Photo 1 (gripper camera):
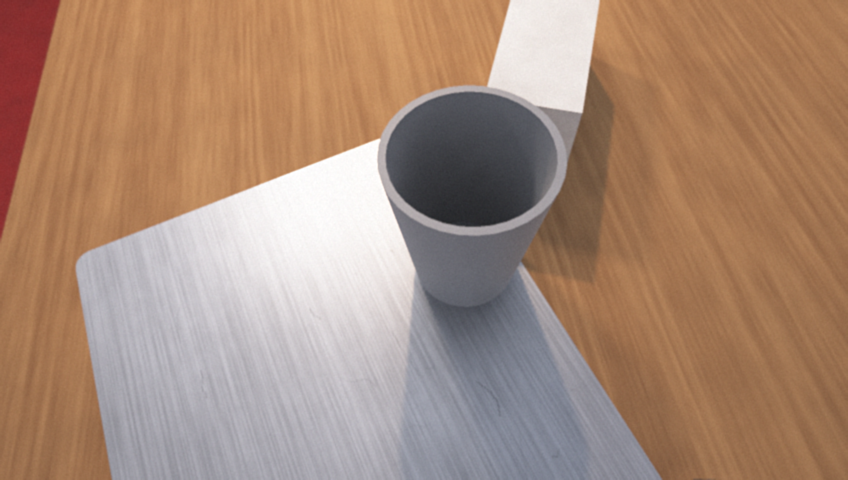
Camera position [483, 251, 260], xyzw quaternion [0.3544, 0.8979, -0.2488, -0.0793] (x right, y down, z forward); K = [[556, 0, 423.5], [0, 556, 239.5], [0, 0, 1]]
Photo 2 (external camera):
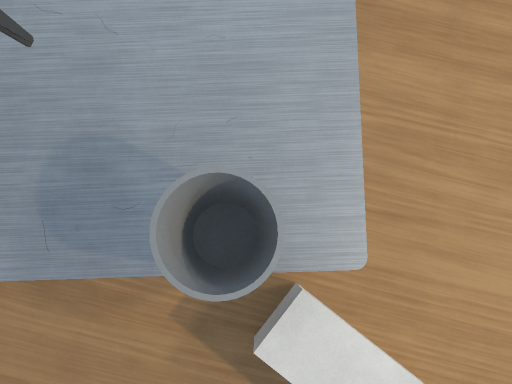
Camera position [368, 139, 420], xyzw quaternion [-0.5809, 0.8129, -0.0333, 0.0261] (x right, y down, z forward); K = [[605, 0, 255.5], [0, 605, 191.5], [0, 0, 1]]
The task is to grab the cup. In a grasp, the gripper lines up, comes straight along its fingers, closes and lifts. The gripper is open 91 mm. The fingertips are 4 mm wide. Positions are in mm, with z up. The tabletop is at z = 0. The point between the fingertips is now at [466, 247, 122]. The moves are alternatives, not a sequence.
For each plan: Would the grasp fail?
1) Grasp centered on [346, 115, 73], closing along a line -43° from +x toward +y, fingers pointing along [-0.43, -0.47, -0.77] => Yes
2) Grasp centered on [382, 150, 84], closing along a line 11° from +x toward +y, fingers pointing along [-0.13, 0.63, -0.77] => No
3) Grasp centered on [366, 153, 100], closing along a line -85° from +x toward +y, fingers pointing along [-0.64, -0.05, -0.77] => Yes
